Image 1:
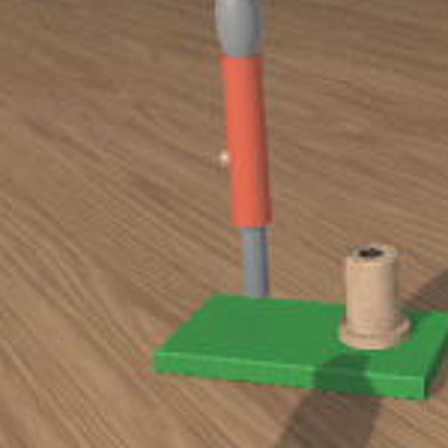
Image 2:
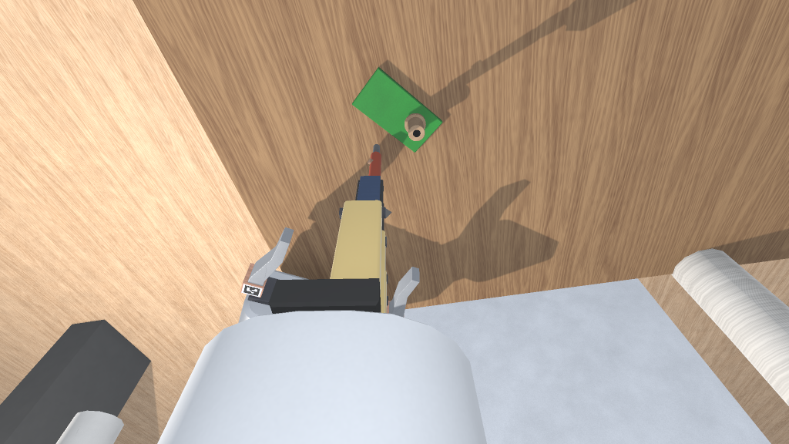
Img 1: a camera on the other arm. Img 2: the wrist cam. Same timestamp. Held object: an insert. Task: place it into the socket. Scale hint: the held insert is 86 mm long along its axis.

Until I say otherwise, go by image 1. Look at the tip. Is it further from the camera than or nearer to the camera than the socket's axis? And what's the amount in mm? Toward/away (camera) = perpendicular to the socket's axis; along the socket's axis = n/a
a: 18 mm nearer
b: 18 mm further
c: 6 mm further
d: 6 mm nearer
a
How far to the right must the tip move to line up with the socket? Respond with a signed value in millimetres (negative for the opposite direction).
24
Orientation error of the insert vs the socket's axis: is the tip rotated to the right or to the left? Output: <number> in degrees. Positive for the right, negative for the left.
0
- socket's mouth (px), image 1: (371, 253)
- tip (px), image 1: (257, 294)
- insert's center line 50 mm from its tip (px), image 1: (240, 47)
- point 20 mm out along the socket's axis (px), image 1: (367, 165)
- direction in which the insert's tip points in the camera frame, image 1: [0.03, 0.97, 0.25]
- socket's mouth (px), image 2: (416, 133)
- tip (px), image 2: (376, 146)
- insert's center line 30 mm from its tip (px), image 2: (375, 166)
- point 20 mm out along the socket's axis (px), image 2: (418, 145)
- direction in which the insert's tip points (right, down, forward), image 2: [-0.01, -0.60, 0.80]
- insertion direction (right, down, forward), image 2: [-0.01, -0.60, 0.80]
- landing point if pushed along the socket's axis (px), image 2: (376, 146)
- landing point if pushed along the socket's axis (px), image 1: (258, 296)
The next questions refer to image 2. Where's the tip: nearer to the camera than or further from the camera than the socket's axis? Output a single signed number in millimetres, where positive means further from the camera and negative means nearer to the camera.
8
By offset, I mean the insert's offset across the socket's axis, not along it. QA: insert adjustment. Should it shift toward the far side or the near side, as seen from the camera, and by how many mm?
Near side, 8 mm
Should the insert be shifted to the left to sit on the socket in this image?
No
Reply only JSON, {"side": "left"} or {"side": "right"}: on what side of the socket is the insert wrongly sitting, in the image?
{"side": "left"}
